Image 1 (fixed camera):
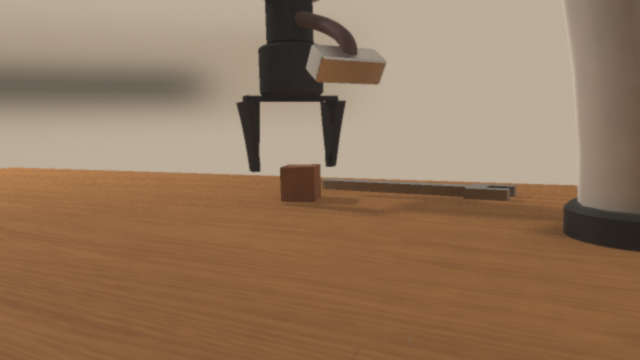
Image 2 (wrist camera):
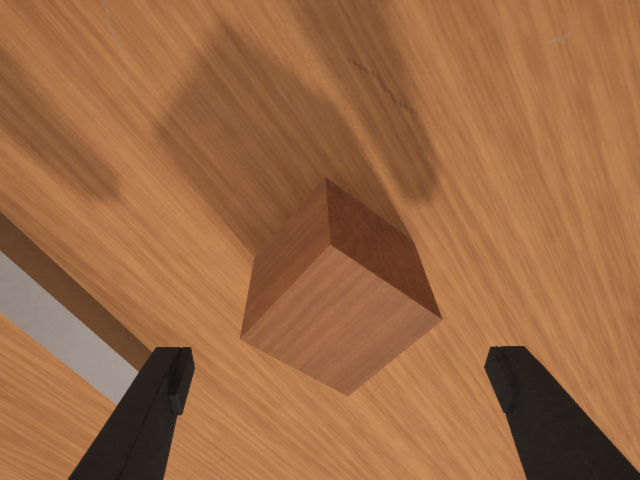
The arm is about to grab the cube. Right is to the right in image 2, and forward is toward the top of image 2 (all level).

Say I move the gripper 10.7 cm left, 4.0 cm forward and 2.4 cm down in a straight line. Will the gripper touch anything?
Yes.
